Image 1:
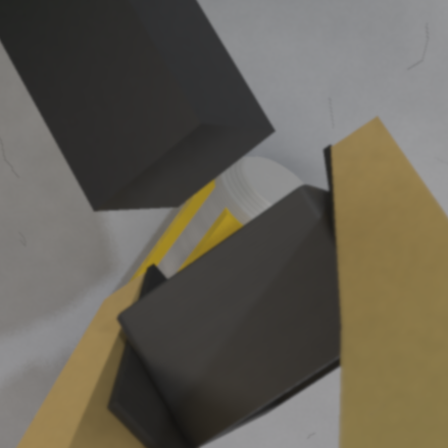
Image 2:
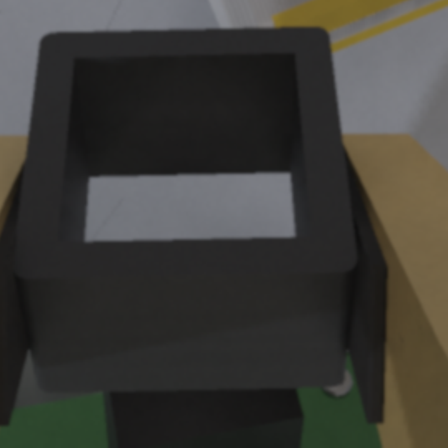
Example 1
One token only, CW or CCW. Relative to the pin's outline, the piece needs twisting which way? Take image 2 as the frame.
CCW
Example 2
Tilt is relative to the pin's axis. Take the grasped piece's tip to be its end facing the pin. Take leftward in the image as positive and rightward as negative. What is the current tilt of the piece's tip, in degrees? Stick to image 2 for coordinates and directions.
-2°
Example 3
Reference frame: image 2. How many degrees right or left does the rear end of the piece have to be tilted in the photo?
2° right.
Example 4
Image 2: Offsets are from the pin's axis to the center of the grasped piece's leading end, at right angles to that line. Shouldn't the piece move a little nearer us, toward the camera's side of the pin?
Yes
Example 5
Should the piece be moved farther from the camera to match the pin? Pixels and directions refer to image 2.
No
